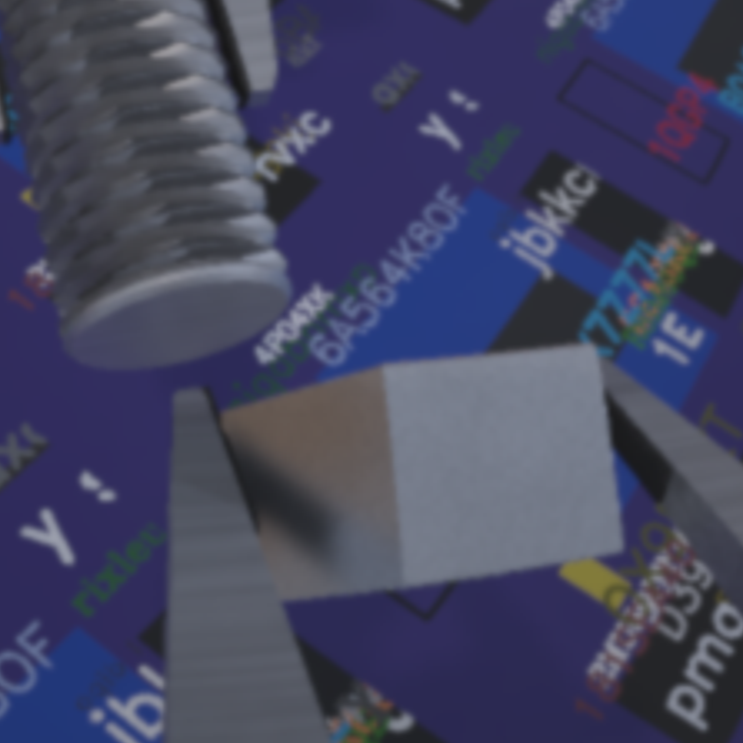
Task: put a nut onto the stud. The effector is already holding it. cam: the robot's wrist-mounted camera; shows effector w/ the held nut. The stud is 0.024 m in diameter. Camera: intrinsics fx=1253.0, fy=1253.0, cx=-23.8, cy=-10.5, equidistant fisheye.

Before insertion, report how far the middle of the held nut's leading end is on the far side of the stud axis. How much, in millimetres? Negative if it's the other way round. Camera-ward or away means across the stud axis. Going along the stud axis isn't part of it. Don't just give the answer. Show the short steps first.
Leading end at (421, 394), stud at (180, 328)
Gap along the axis ≈ 9.5 mm
Pushed straight on, it lands at (397, 314)
Its miss has a component of 50.5 px to the far side
Scale that way ≈ 2.94 px/mm
Offset = 50.5 / 2.94 = 17.2 mm
=> +17.2

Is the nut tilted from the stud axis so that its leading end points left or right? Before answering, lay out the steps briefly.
Leading end at (421, 394)
20 mm back along its center line: (440, 578)
If it were straight, that would be at (473, 569)
The difference has a component of 33.0 px left
At about 9.71 px/mm, that's 33.0 / 9.71 = 3.4 mm
Its rear end leans asin(3.4 / 20) = 10° that way, so its leading end points right
=> right

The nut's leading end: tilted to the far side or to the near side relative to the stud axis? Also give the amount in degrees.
5 degrees to the near side

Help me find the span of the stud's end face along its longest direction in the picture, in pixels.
222

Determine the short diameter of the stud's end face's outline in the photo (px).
72

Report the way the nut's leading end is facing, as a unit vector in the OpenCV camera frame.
[-0.02, -0.87, 0.49]

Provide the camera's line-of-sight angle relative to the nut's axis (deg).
81
